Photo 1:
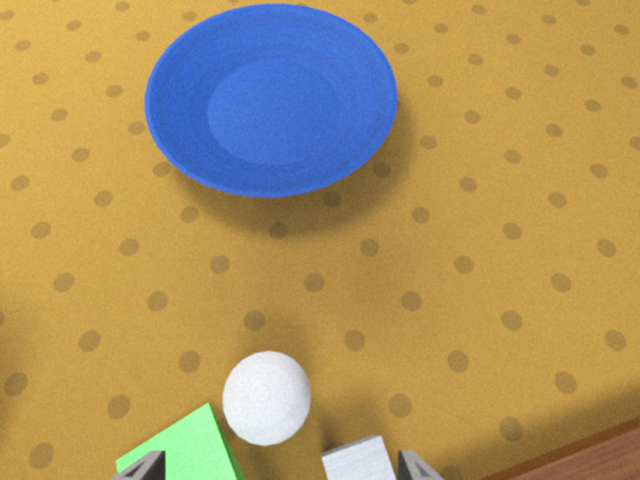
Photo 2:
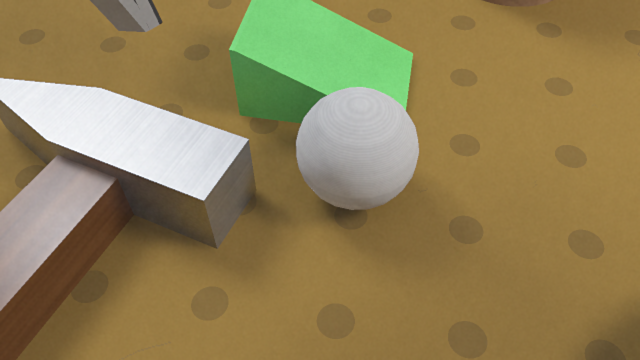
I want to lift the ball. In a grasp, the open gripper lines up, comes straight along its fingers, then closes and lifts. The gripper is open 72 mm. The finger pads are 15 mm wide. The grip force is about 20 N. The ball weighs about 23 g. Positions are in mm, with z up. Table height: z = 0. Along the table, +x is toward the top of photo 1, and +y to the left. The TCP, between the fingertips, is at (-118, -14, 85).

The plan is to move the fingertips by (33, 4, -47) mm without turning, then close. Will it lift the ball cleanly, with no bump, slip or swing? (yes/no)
no

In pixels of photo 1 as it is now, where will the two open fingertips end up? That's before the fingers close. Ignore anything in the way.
(202, 379) and (363, 379)

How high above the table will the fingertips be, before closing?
38 mm
